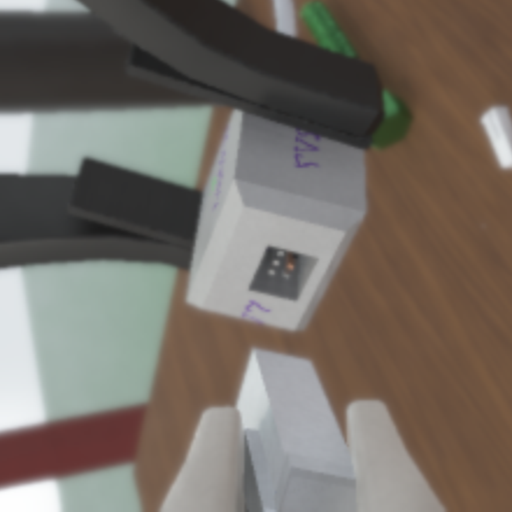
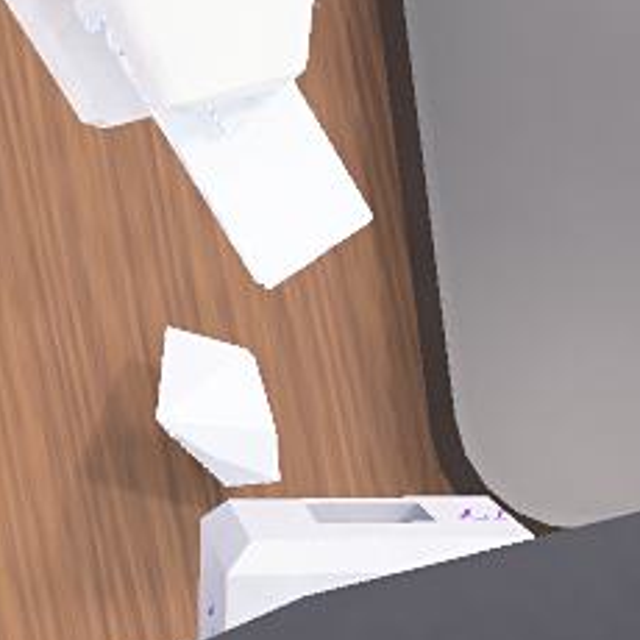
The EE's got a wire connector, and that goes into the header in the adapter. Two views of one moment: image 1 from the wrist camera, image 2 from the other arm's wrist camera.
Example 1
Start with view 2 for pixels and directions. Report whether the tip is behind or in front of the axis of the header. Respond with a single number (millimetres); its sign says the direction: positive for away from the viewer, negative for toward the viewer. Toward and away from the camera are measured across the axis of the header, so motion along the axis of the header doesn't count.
-3.1
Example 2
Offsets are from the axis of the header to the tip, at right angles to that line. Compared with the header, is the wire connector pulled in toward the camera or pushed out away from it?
Pulled in
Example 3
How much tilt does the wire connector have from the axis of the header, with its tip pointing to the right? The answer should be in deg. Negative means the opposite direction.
33
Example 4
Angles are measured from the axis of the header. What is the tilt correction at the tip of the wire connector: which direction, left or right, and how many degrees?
Left, 33°
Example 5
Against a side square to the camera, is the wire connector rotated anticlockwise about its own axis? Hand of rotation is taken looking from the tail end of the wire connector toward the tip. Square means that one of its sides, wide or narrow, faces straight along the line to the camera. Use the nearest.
Yes
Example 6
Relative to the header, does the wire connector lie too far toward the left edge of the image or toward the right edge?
It lies too far toward the left edge.
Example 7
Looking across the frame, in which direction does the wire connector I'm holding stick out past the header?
To the left.
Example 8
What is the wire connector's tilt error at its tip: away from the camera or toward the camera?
The tip is off by 4° away from the camera.
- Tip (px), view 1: [269, 393]
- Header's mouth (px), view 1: [282, 274]
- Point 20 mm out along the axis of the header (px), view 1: [273, 424]
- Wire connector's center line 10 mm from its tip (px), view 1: [285, 445]
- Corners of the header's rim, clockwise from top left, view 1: [267, 245], [319, 258], [297, 301], [247, 289]
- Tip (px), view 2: [314, 252]
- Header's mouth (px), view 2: [369, 512]
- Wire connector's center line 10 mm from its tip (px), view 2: [241, 131]
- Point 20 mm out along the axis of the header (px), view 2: [381, 249]
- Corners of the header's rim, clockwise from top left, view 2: [303, 503], [417, 501], [438, 522], [318, 523]
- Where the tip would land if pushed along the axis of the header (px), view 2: [305, 519]
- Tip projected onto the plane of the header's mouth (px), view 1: [279, 244]
